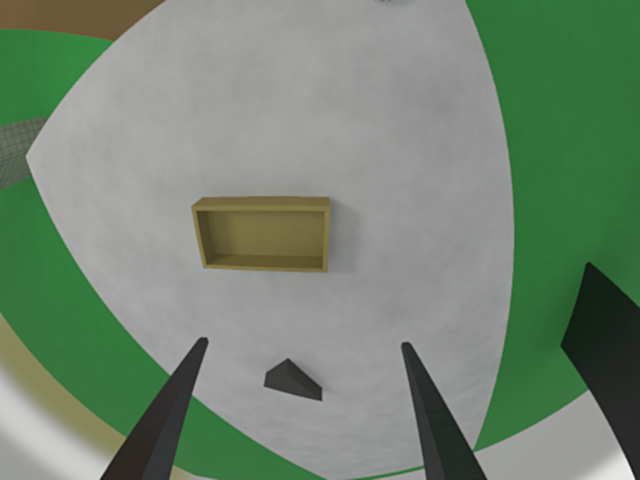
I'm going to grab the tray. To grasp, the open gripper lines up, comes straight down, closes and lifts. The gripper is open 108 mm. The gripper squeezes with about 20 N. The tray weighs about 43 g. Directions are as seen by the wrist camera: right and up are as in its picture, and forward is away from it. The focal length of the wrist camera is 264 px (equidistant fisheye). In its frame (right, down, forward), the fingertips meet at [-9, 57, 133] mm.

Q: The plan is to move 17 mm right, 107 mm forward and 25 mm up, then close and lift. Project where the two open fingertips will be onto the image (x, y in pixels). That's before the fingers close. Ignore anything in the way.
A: [270, 274] and [386, 274]

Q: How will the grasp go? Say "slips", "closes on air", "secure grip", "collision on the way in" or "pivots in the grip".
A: closes on air

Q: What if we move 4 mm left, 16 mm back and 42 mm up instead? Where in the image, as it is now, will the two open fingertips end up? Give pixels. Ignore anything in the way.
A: [182, 269] and [407, 272]

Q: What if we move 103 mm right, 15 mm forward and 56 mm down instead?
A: [379, 408] and [508, 384]
